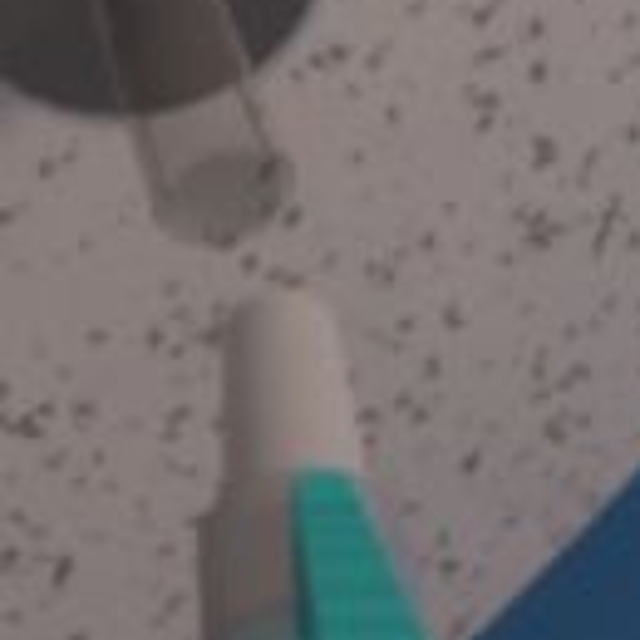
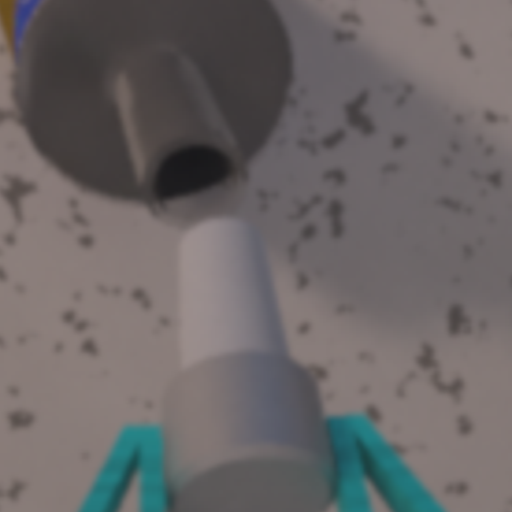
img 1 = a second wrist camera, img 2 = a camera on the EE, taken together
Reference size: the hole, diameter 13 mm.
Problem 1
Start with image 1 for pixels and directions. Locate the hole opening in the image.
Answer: (224, 194)

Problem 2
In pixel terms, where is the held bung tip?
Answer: (277, 334)

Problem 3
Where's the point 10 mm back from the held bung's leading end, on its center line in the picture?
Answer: (285, 400)

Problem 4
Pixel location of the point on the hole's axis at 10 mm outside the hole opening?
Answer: (246, 254)

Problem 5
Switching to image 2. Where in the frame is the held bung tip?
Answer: (222, 250)

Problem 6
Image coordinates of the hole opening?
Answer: (195, 183)

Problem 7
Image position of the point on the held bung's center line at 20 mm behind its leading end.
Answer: (235, 355)

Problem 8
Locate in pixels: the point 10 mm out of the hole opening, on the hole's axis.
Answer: (206, 212)

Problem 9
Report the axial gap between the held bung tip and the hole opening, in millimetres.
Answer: 22

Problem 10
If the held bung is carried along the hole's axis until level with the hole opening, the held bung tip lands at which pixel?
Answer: (195, 183)

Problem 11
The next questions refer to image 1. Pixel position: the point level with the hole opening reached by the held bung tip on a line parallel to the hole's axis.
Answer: (225, 194)

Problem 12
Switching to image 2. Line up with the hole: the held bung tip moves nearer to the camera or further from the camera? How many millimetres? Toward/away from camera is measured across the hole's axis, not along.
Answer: 0 mm

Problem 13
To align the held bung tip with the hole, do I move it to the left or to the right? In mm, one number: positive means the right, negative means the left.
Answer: 0

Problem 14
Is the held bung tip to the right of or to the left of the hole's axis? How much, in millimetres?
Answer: 0 mm

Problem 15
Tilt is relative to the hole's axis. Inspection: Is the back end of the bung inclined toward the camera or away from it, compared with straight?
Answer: The back end is inclined 9° away from the camera.

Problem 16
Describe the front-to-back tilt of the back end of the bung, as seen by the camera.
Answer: Leaning away from the camera

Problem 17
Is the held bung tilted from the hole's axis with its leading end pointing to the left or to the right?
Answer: right

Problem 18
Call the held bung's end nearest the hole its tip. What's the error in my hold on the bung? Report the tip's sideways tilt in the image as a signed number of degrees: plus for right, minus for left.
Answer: 9°
